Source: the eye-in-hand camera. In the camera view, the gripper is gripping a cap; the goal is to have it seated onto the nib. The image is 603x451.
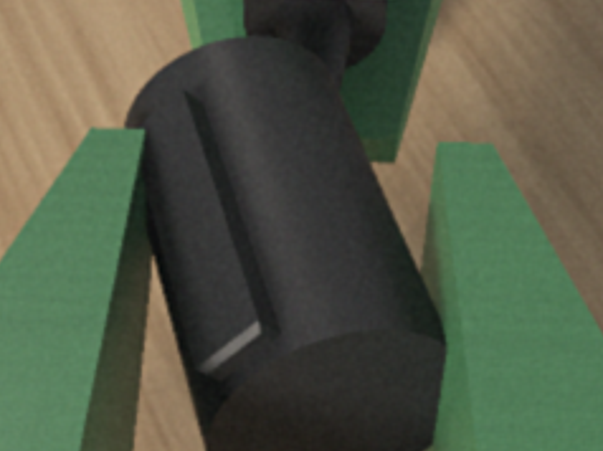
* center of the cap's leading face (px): x=230, y=119
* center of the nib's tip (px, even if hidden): x=312, y=99
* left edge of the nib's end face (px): x=287, y=97
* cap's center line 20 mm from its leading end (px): x=292, y=292
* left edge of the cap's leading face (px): x=122, y=136
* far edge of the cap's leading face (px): x=228, y=195
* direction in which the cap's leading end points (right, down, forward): [-0.26, -0.60, 0.75]
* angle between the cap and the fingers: 17 degrees
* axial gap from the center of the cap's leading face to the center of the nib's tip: 2.9 mm
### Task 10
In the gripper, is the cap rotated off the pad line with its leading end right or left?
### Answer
left
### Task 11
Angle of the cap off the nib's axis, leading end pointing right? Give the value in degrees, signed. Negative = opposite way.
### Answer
-17
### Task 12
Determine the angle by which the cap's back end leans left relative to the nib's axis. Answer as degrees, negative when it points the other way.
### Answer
-17
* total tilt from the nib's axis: 17 degrees
